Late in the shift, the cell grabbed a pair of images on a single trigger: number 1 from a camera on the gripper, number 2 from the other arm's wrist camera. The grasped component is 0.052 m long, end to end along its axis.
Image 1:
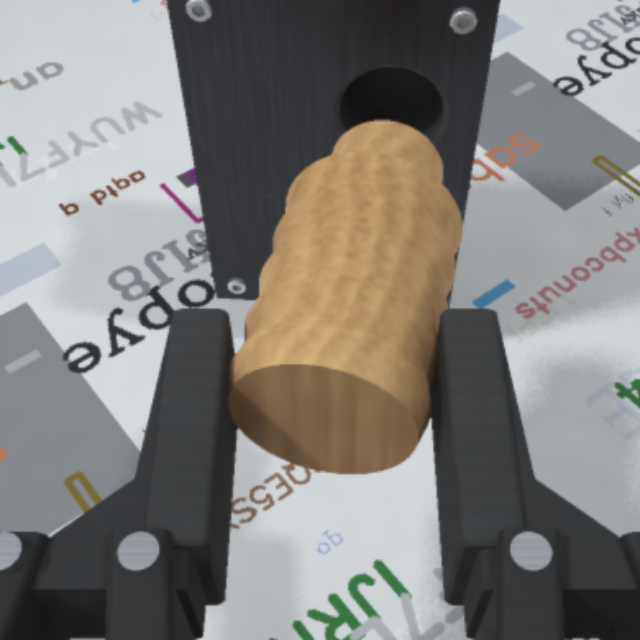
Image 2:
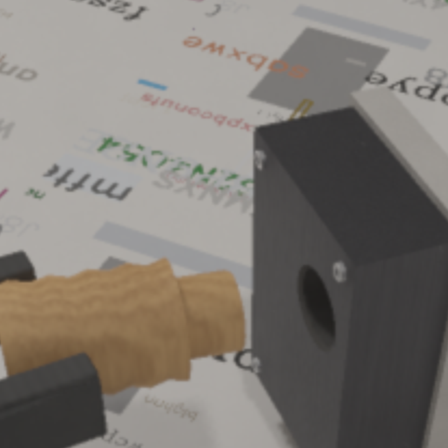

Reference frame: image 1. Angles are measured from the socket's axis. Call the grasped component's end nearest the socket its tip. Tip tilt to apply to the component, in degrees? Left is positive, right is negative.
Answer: +7°
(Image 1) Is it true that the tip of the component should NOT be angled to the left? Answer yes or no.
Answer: no
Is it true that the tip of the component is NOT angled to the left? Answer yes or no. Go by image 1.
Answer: yes
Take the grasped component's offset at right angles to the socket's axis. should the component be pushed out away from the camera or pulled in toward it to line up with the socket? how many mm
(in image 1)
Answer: pushed out away from the camera, 6.3 mm
